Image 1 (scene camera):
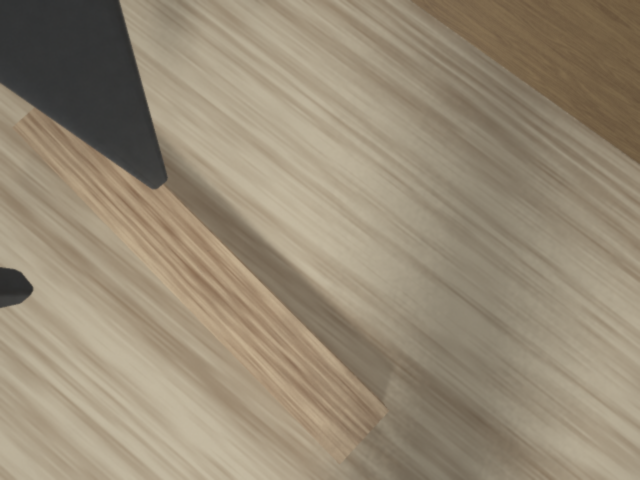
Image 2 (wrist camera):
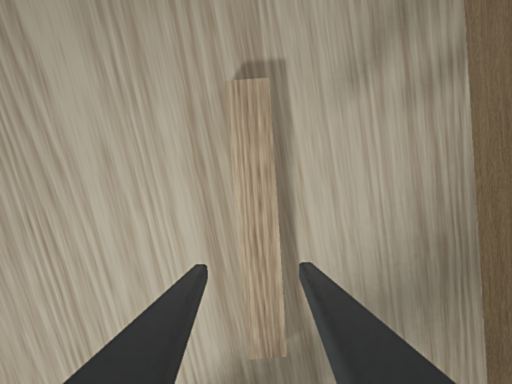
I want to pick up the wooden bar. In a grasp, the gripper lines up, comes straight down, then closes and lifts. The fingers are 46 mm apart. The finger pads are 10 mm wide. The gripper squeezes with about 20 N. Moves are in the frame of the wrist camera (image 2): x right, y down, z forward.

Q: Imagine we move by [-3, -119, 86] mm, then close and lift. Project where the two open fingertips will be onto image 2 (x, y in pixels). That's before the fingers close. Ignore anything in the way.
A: [222, 95] and [278, 94]

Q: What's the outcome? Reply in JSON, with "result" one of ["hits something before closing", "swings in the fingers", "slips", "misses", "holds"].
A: {"result": "holds"}
